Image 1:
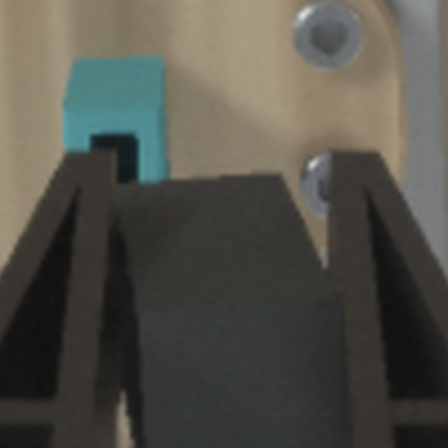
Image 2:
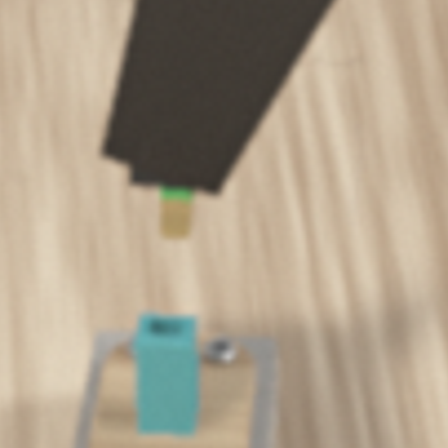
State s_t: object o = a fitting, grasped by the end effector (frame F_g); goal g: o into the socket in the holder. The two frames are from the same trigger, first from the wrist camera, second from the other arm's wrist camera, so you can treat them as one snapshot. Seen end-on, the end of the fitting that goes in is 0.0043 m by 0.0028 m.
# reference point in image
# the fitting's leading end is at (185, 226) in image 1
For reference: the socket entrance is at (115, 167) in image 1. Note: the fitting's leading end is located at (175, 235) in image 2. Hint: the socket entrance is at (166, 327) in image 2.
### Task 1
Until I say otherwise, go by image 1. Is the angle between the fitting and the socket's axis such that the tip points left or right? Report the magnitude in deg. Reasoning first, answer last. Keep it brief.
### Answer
Tip at (185, 226)
30 mm back along its center line: (242, 413)
If it were straight, that would be at (186, 386)
The difference has a component of 55.6 px right
At about 20.2 px/mm, that's 55.6 / 20.2 = 2.8 mm
Its tail end leans asin(2.8 / 30) = 5° that way, so its tip points left
Final answer: 5° left

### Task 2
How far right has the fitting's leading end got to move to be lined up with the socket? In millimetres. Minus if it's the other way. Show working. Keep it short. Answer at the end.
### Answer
Tip at (185, 226), socket at (115, 167)
Gap along the axis ≈ 11.9 mm
Pushed straight in, it lands at (185, 179)
Its miss has a component of 69.9 px right
Scale that way ≈ 15.19 px/mm
Offset = 69.9 / 15.19 = 4.6 mm
Final answer: -4.6

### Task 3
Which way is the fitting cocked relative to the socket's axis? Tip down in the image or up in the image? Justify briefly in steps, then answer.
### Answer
Tip at (185, 226)
30 mm back along its center line: (242, 413)
If it were straight, that would be at (186, 386)
The difference has a component of 29.0 px down in the image
At about 19.6 px/mm, that's 29.0 / 19.6 = 1.5 mm
Its tail end leans asin(1.5 / 30) = 3° that way, so its tip points up in the image
Final answer: Up

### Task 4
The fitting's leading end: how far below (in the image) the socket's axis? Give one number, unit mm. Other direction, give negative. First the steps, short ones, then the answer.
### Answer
Tip at (185, 226), socket at (115, 167)
Gap along the axis ≈ 11.9 mm
Pushed straight in, it lands at (185, 179)
Its miss has a component of 12.2 px down in the image
Scale that way ≈ 14.88 px/mm
Offset = 12.2 / 14.88 = 0.8 mm
Final answer: 0.8

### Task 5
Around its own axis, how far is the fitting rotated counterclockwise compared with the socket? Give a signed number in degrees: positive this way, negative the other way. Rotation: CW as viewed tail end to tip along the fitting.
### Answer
0

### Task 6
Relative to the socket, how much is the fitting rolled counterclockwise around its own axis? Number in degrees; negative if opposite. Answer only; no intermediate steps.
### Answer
0
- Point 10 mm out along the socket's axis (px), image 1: (111, 206)
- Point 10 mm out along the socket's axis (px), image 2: (164, 267)
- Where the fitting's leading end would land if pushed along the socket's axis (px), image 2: (176, 307)
